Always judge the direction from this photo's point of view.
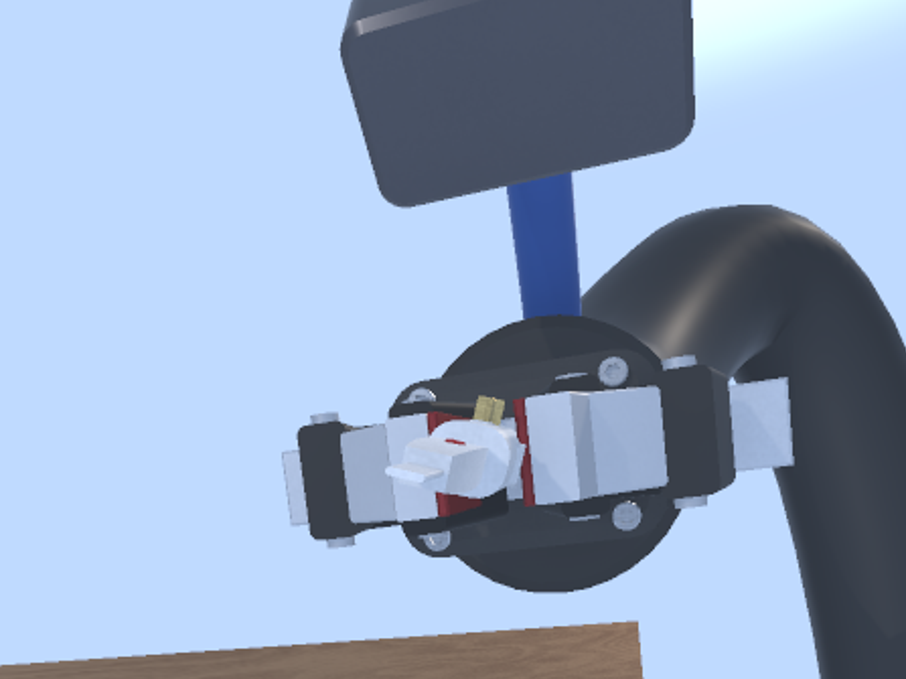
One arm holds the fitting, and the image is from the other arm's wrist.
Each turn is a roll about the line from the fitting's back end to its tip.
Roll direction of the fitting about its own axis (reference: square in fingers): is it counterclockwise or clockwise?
Clockwise
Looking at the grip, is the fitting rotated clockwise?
Yes
